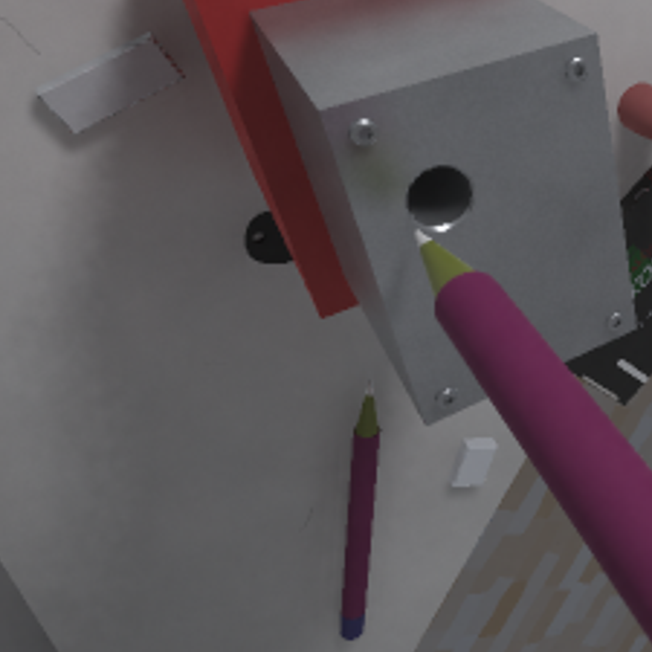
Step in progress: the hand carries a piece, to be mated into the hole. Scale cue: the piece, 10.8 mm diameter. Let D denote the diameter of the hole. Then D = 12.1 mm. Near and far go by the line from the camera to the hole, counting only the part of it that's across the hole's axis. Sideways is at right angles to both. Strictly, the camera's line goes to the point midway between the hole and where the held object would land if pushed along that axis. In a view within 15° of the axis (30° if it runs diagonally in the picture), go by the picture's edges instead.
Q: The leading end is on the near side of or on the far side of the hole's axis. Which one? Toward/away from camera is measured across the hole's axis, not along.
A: far side
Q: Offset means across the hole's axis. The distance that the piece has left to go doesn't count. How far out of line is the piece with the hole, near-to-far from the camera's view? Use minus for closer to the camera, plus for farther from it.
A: +1 mm
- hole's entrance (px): [441, 198]
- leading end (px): [417, 233]
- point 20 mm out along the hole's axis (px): [481, 246]
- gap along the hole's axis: 3 mm
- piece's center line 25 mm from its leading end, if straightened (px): [467, 301]
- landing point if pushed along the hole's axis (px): [411, 225]
